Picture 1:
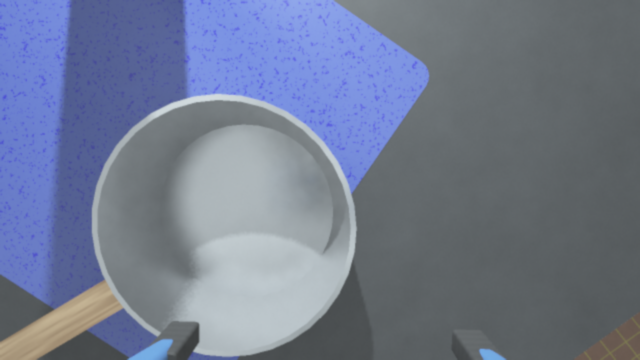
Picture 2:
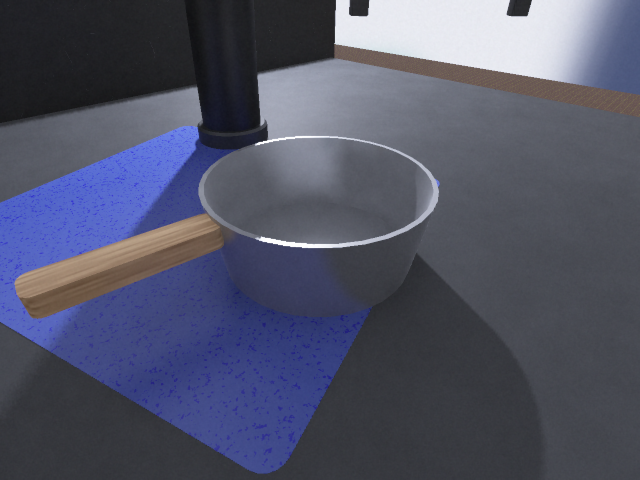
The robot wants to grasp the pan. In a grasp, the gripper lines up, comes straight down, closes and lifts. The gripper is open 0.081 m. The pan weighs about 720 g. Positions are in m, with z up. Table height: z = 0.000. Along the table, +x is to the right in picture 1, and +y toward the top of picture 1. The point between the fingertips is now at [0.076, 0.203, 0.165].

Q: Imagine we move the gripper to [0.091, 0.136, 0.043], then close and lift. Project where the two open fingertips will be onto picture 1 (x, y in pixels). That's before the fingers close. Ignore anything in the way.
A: [290, 331] and [406, 334]

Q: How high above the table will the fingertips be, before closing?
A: 0.043 m

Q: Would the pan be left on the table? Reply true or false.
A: true
